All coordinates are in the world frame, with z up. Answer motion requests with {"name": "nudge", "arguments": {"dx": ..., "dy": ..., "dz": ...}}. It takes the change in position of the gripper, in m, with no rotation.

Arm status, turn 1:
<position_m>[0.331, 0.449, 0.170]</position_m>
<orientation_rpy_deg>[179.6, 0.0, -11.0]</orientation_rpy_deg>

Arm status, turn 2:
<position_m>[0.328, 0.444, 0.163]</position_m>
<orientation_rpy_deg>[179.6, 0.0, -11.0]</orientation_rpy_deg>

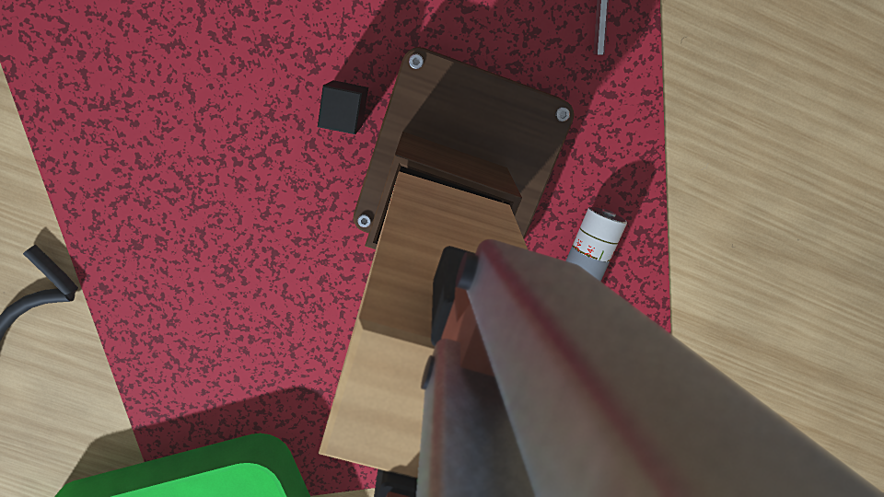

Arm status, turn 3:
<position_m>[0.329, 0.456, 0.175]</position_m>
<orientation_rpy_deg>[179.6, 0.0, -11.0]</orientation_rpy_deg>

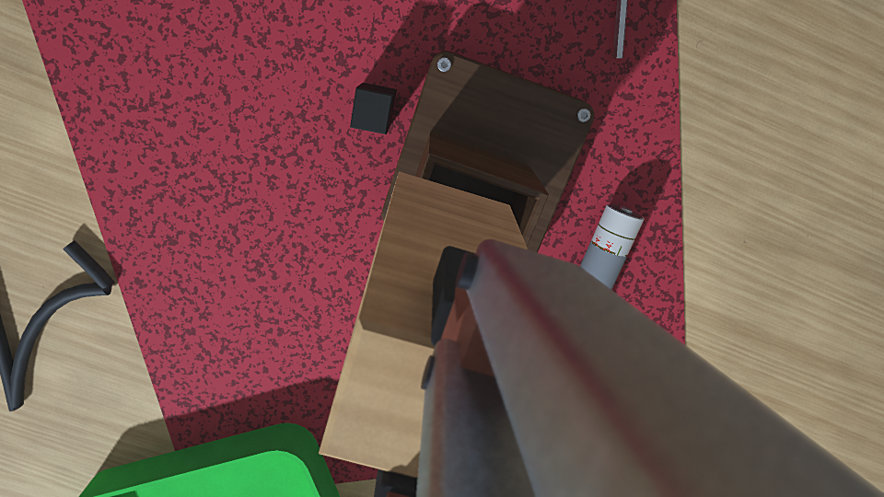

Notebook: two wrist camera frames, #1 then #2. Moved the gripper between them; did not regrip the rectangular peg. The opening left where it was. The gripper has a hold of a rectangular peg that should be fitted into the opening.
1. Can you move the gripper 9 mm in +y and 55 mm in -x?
{"name": "nudge", "arguments": {"dx": -0.055, "dy": 0.009, "dz": 0.000}}
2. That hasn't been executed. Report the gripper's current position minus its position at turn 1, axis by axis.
[-0.002, 0.007, 0.005]
